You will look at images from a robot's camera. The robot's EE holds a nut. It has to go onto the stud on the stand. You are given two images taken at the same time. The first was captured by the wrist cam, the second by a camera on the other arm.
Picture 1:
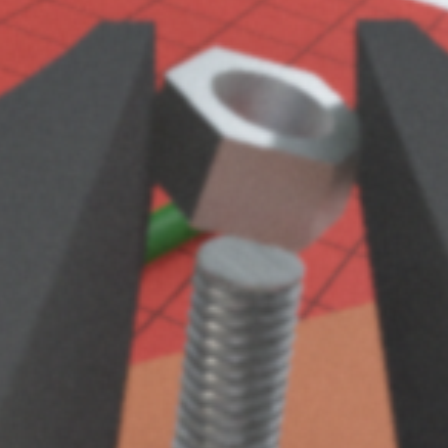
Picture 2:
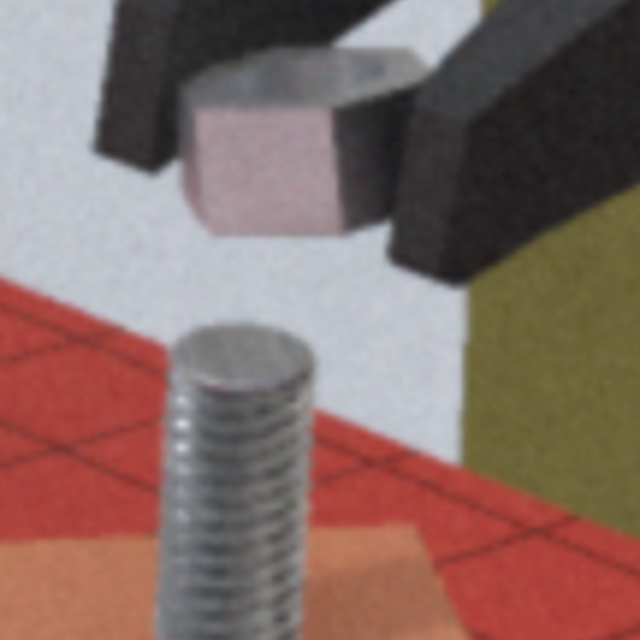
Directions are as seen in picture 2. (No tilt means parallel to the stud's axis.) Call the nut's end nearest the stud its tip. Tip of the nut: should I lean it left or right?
Left.
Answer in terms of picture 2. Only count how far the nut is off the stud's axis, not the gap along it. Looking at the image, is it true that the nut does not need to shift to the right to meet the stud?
Yes
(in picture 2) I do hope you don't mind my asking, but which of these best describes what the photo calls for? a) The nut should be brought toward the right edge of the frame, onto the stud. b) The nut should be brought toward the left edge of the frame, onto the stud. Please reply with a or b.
b
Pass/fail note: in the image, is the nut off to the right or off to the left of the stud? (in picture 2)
Off to the right
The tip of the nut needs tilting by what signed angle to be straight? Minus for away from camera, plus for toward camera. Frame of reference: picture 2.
-9°
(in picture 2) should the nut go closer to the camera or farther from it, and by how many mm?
closer to the camera, 4 mm
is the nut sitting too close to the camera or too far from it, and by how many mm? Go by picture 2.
too far from the camera, 4 mm
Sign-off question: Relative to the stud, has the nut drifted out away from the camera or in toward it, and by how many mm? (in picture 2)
Out away from the camera, 4 mm
